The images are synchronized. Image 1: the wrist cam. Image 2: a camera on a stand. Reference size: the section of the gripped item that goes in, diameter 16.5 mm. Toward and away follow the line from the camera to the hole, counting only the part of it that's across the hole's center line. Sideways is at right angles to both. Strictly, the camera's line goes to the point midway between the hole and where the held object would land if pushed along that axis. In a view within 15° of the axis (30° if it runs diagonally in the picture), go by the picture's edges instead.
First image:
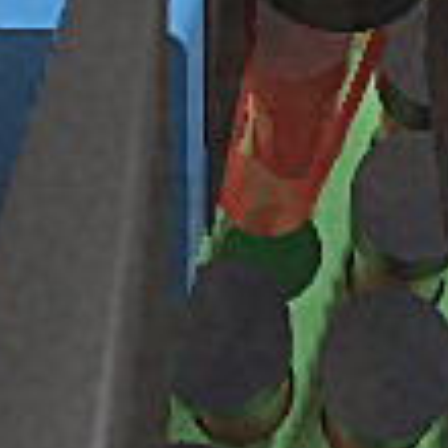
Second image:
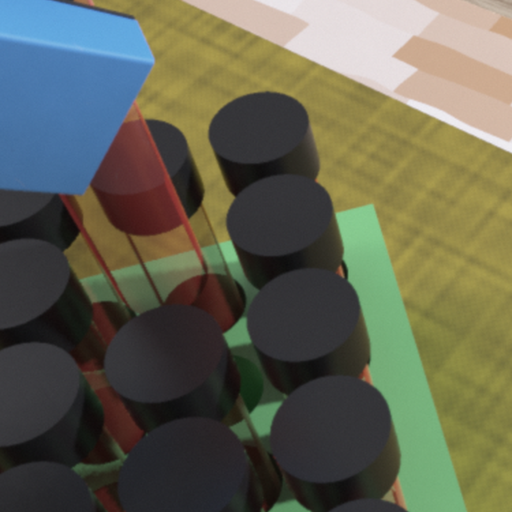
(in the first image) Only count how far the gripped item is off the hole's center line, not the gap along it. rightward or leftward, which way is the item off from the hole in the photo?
rightward
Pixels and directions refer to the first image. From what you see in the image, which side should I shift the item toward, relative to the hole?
The left
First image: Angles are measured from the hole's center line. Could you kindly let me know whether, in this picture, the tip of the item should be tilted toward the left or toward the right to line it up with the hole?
The tip should be tilted toward the right.
